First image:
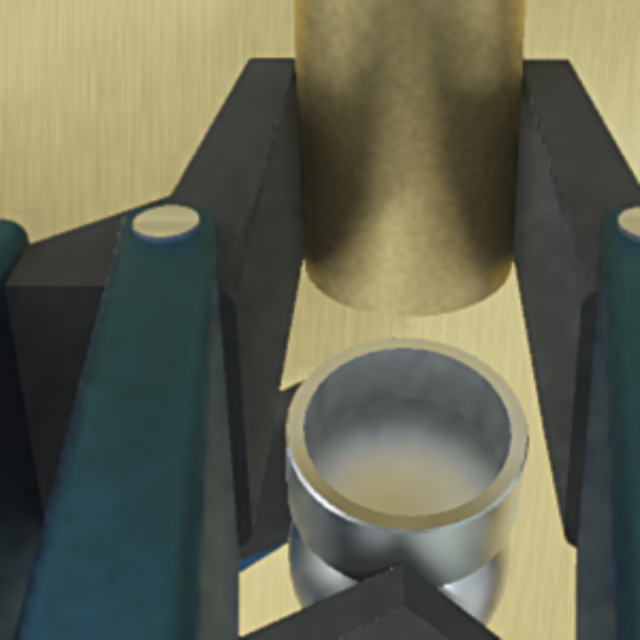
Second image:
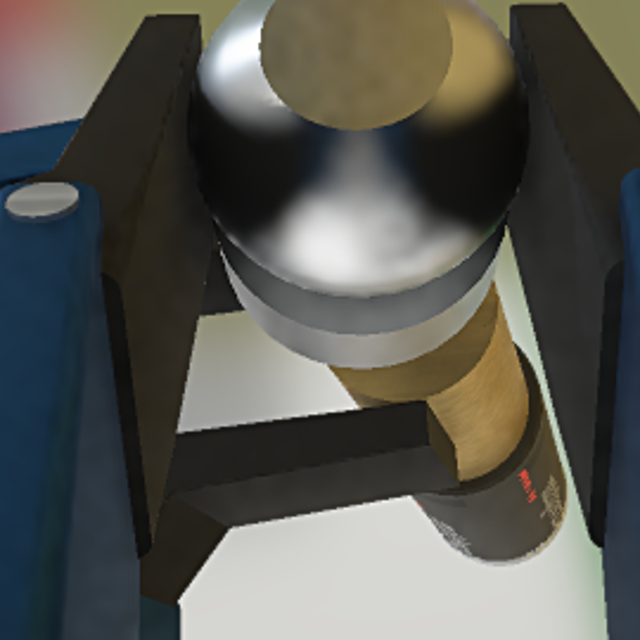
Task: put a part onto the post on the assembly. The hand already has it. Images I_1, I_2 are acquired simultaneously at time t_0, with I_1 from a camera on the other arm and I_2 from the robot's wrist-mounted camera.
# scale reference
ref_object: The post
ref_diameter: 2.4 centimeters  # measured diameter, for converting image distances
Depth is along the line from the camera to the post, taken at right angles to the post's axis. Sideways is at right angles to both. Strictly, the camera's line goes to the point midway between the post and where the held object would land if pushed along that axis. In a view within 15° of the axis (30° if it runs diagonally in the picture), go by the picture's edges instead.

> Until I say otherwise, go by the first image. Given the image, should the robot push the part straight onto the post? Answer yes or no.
No. Tilt the part's back end 2° to the right and 11° nearer to the camera, pivoting on its leading end. Then guide it straight on.
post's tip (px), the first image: [408, 257]
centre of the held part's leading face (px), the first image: [407, 425]
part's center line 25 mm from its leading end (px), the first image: [399, 543]
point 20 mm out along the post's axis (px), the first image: [407, 397]
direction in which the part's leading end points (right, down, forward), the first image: [0.04, -0.81, -0.59]
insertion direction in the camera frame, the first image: [0.00, -0.91, -0.42]
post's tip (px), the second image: [402, 306]
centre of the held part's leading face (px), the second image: [360, 233]
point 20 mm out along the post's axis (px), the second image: [372, 246]
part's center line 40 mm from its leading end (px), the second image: [355, 46]
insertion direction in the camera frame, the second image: [0.22, 0.49, 0.84]
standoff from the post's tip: 24.0 mm
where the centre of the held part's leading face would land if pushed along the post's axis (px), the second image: [399, 307]
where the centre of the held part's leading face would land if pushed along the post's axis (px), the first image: [408, 259]
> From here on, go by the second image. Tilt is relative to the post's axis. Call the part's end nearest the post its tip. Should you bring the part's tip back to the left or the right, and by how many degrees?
The right, 9°
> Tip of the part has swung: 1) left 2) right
1
